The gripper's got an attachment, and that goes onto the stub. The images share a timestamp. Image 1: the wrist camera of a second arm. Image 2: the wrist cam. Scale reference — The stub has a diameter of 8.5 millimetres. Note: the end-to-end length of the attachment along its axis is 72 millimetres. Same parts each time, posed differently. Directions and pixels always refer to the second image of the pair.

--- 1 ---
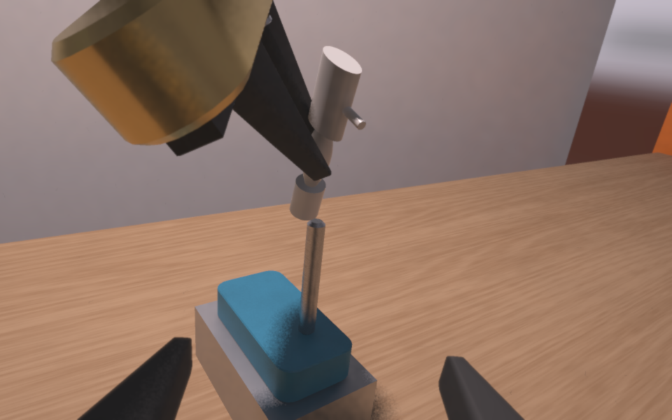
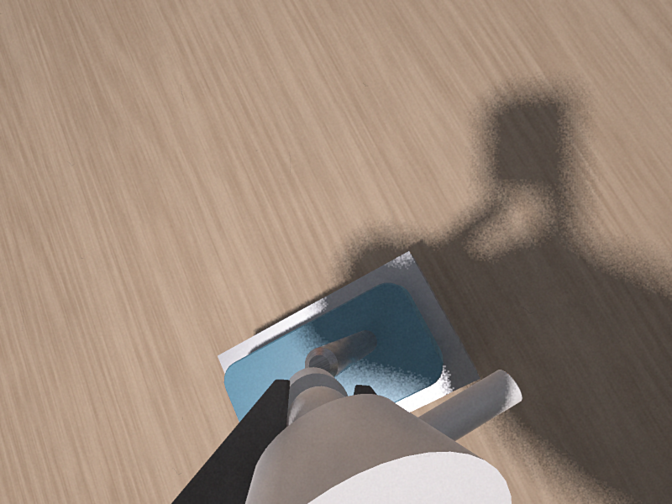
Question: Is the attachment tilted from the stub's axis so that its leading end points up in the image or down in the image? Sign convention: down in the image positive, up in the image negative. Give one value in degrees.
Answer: 5.0

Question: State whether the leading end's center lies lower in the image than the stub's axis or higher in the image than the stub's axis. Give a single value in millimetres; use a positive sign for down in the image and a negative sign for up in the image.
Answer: 6.2

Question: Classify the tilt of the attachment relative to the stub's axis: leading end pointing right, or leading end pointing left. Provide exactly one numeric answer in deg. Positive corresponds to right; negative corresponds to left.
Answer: -20.7
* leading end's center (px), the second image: [312, 396]
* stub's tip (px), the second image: [319, 366]

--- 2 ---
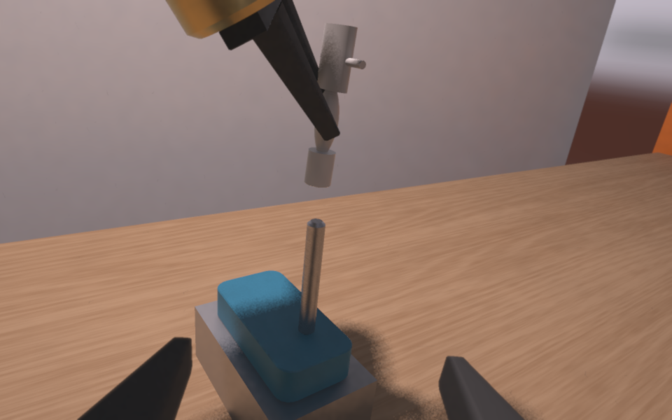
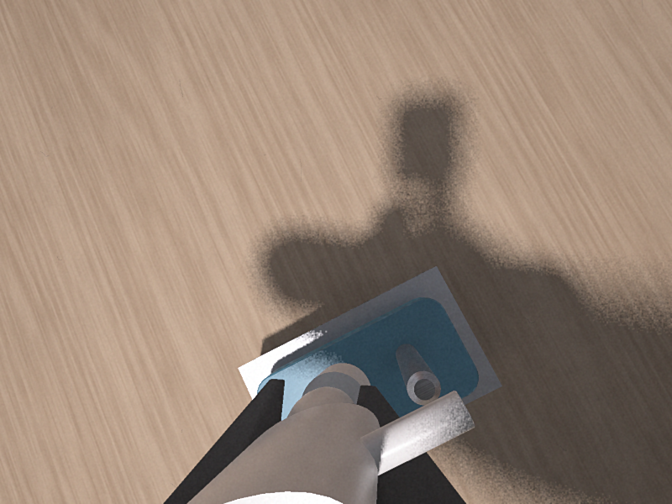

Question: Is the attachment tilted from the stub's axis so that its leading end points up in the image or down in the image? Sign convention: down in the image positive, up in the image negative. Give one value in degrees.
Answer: 3.4

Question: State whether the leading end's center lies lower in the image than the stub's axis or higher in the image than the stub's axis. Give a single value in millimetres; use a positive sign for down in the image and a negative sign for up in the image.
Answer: -1.4

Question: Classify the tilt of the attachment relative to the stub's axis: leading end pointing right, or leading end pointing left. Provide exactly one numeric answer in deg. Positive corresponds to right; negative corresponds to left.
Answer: 1.5
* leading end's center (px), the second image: [342, 392]
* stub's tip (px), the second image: [424, 389]

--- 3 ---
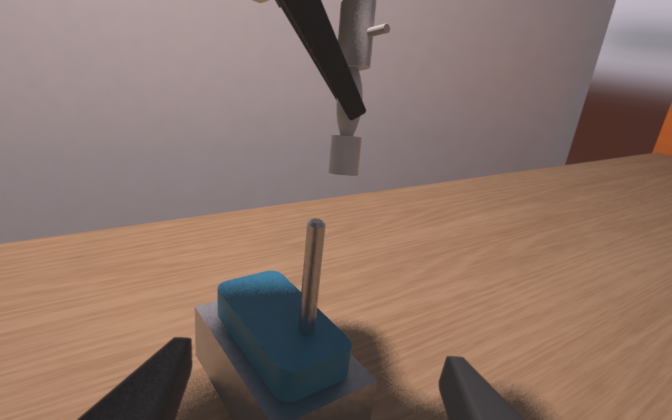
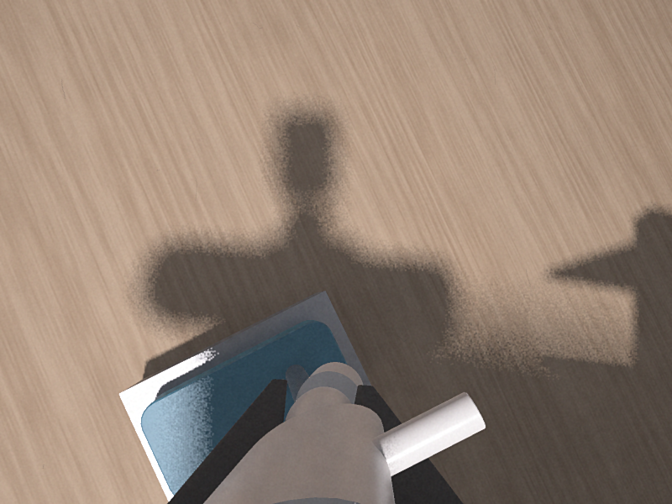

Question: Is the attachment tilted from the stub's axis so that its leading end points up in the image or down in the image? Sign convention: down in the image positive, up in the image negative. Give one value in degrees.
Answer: 1.4

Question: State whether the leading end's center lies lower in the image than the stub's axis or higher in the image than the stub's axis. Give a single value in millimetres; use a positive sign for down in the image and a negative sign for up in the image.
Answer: -9.4

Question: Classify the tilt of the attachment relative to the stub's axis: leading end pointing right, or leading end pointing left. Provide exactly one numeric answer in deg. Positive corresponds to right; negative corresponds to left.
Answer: 14.4
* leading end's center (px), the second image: [335, 391]
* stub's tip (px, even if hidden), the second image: [313, 409]
